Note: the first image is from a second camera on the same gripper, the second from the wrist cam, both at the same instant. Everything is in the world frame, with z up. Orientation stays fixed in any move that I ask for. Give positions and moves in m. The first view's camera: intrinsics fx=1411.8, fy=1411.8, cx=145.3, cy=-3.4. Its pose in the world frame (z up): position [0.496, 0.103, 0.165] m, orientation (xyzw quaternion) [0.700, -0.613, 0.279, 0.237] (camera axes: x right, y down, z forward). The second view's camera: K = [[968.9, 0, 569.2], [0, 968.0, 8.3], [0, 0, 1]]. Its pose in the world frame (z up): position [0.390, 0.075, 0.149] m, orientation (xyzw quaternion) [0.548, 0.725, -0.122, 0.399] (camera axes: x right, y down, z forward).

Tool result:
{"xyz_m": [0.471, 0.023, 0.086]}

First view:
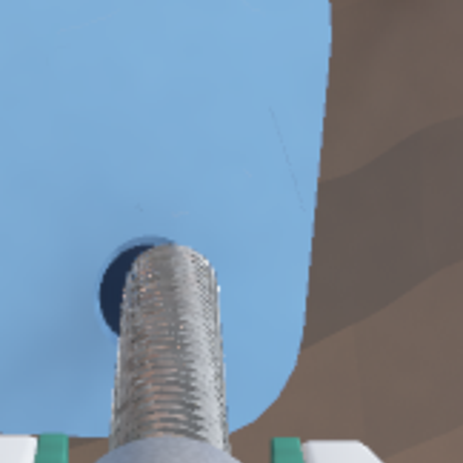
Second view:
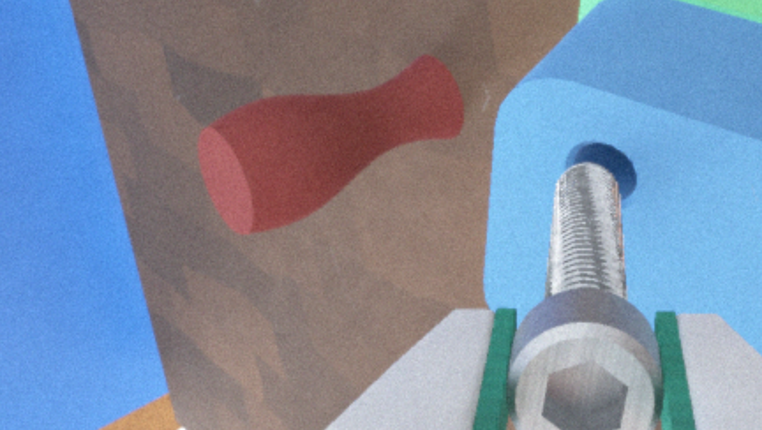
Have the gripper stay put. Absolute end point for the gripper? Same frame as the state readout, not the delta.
[0.471, 0.023, 0.086]
